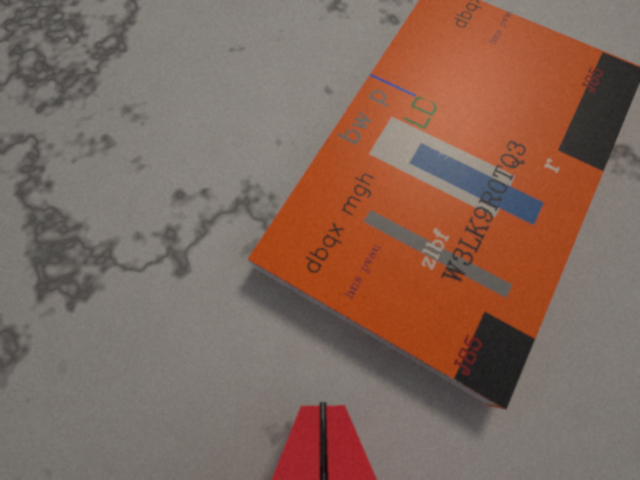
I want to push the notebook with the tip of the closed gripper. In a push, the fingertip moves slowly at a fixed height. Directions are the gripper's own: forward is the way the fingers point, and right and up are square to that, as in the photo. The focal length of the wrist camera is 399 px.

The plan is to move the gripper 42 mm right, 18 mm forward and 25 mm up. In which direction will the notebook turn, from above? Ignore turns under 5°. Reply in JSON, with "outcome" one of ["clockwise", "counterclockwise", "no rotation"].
{"outcome": "counterclockwise"}

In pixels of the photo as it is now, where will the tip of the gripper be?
[459, 308]

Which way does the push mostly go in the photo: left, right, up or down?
right
